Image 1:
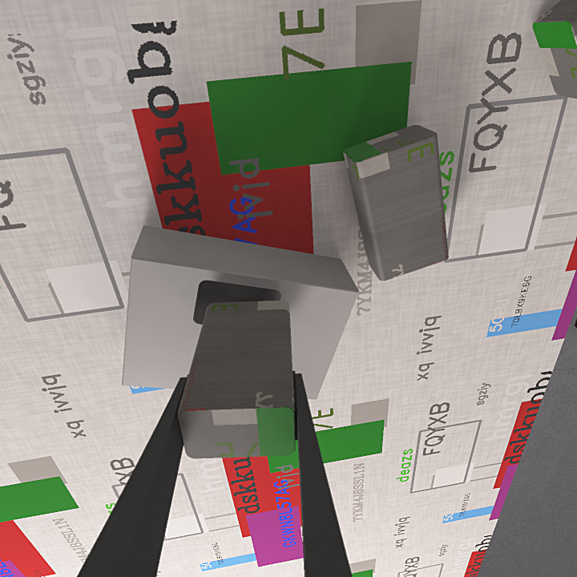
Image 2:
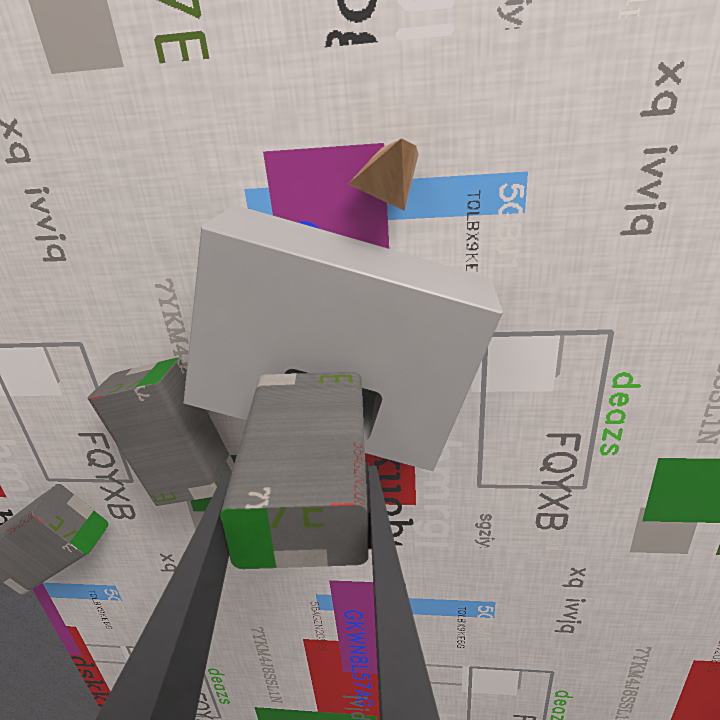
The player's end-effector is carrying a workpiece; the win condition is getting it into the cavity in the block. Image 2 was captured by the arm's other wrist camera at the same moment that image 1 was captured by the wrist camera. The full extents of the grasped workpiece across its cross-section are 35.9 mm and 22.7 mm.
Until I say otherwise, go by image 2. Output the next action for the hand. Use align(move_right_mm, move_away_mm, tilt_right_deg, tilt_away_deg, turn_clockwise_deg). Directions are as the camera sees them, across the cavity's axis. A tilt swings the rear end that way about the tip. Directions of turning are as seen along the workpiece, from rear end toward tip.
align(6.4, 3.9, -7, 1, 16)
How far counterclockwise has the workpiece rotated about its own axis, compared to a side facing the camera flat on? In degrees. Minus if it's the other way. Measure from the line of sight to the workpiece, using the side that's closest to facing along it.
9
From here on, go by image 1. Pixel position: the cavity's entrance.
[237, 307]
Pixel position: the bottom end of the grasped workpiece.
[249, 322]
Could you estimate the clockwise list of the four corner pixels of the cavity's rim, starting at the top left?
[199, 278], [282, 290], [270, 332], [192, 323]
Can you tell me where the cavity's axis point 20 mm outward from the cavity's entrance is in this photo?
[239, 334]
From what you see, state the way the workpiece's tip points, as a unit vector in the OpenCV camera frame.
[-0.02, -0.50, 0.86]
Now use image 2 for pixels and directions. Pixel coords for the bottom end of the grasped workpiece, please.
[311, 399]
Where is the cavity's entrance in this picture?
[328, 406]
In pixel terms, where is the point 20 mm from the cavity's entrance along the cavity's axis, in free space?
[318, 439]
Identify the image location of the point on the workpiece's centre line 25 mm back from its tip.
[306, 445]
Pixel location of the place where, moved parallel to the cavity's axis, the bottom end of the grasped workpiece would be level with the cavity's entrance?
[314, 392]
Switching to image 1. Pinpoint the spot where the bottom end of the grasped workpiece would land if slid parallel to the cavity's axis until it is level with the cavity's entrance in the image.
[249, 316]
